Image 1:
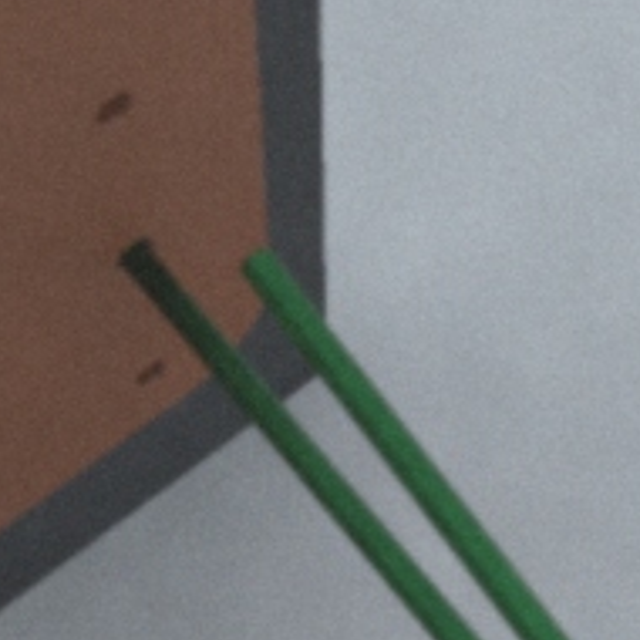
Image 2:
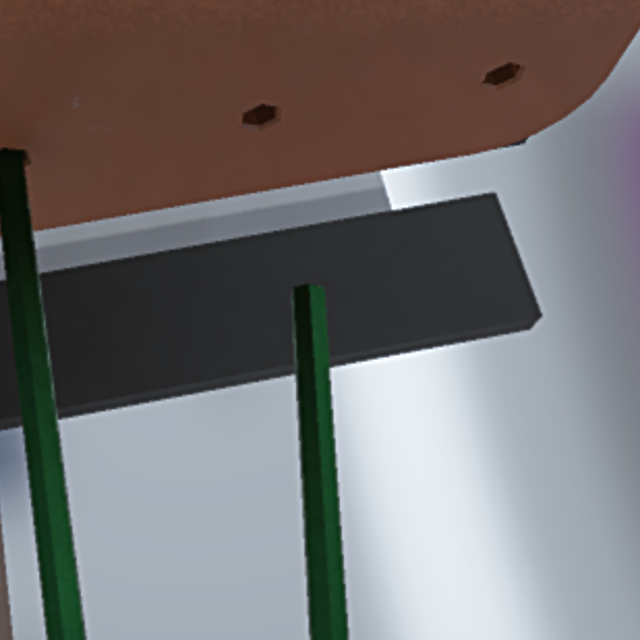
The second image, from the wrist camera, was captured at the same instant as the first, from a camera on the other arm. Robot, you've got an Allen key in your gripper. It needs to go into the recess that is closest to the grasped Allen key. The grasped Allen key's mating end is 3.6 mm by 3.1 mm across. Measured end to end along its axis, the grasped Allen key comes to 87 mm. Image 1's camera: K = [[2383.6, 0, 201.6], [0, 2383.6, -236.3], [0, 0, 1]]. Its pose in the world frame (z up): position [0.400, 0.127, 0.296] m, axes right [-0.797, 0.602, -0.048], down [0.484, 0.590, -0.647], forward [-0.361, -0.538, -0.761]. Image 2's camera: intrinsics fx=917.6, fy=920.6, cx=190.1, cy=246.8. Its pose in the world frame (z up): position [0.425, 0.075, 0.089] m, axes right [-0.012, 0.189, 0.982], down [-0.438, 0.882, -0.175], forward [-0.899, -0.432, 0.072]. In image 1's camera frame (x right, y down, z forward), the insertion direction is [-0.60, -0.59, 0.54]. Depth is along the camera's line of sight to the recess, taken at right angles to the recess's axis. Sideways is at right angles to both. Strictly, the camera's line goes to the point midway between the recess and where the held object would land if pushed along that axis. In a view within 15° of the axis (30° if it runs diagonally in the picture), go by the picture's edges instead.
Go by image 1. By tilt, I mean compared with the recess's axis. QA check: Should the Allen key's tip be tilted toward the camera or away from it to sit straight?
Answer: The tip should be tilted 10° away from the camera.
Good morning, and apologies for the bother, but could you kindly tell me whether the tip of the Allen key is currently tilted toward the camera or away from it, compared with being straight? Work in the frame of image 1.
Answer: Toward
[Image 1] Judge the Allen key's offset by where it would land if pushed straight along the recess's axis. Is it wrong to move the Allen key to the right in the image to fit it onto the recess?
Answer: Yes
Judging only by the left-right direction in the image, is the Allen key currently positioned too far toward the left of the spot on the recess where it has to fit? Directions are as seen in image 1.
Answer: No
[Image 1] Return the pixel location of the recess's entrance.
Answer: (114, 111)
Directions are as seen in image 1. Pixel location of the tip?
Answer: (252, 257)
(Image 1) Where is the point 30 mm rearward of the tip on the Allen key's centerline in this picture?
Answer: (467, 538)
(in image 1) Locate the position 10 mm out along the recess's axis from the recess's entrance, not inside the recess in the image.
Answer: (178, 184)
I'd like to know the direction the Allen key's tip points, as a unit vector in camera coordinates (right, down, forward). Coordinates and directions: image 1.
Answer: [-0.59, -0.71, 0.39]
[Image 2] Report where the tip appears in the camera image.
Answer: (307, 289)
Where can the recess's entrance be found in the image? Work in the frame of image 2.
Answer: (260, 117)
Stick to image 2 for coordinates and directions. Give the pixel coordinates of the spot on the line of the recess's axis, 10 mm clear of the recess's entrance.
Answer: (282, 197)
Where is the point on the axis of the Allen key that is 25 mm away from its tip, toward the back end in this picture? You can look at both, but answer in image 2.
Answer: (323, 553)
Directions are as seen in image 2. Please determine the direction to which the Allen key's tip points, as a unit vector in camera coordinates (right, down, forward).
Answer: [0.00, -0.89, 0.45]
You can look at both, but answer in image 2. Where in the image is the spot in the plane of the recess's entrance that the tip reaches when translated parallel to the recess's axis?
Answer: (262, 121)
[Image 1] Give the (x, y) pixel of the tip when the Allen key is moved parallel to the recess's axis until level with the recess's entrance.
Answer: (120, 106)
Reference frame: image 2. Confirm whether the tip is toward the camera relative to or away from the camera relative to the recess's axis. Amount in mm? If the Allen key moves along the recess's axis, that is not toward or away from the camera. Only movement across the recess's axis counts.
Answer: Away, 1 mm
